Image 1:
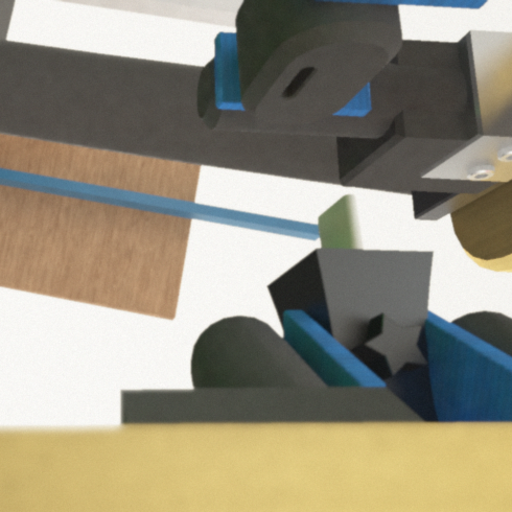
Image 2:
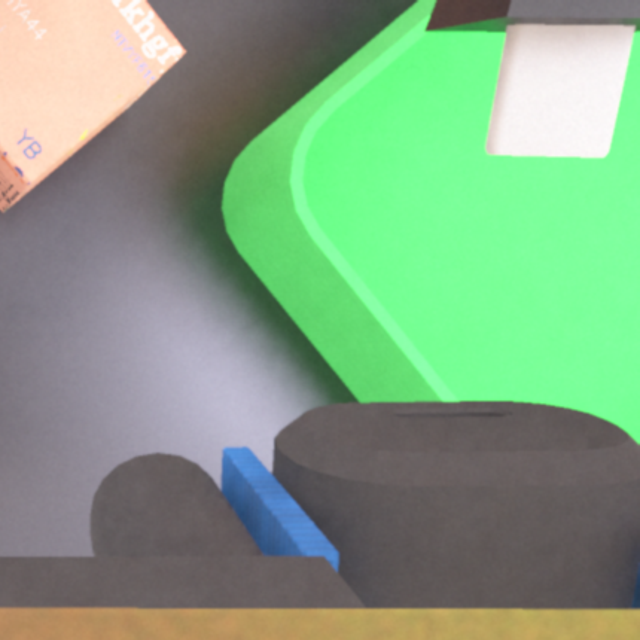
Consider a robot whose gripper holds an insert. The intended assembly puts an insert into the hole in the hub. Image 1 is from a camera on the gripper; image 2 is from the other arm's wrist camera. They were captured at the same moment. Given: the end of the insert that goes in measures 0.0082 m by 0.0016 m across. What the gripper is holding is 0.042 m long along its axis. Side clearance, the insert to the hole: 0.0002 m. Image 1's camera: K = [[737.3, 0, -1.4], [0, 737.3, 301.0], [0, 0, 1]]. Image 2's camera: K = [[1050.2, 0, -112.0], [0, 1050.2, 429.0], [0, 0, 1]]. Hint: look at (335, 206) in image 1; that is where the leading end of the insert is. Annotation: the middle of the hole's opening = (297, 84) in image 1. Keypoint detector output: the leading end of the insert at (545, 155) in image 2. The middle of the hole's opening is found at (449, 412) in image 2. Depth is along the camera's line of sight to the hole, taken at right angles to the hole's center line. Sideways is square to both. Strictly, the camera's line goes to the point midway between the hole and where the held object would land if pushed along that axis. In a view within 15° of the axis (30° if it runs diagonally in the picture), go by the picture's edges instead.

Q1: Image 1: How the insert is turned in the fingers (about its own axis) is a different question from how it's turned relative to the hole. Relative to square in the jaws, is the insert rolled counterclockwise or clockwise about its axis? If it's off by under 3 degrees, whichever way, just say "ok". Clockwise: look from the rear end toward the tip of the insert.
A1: clockwise
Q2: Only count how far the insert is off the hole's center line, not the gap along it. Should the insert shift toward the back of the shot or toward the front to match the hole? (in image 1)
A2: Toward the back
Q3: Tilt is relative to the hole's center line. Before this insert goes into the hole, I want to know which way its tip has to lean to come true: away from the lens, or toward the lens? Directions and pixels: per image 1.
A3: Toward the lens
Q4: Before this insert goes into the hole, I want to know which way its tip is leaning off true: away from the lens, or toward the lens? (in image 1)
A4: Away from the lens
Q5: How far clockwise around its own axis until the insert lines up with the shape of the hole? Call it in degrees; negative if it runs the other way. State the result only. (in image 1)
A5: -1
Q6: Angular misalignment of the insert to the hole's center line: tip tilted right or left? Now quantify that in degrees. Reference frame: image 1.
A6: 1 degree left
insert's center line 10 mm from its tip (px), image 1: (345, 279)
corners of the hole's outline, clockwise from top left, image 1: (303, 68), (317, 68), (291, 99), (278, 99)
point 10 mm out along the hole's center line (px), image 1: (303, 149)
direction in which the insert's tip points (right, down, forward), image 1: [0.01, -0.96, 0.29]
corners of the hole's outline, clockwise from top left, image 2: (390, 410), (500, 408), (511, 415), (399, 416)
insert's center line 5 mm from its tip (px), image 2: (559, 82)
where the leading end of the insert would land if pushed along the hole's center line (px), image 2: (509, 418)
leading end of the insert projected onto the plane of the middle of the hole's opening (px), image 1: (321, 70)
